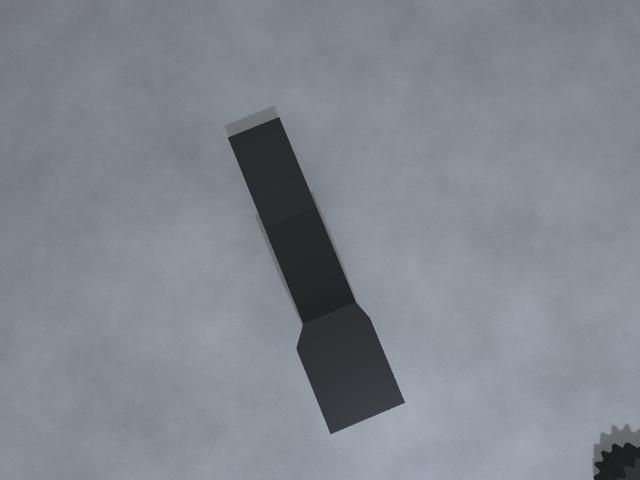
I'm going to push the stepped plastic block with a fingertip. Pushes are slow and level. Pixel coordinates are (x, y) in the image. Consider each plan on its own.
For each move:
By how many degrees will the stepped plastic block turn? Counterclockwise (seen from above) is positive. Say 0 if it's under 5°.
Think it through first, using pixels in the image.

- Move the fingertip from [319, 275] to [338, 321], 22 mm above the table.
Center of mass: [324, 303]
Looking along the push, its line passes 3 mm left of the center of mass.
That leaves almost no lever to turn it.
Answer: 0

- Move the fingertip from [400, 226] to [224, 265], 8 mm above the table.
Center of mass: [324, 303]
Looking along the push, its line passes 32 mm right of the center of mass.
Pushing on the right turns it counterclockwise.
Answer: 53
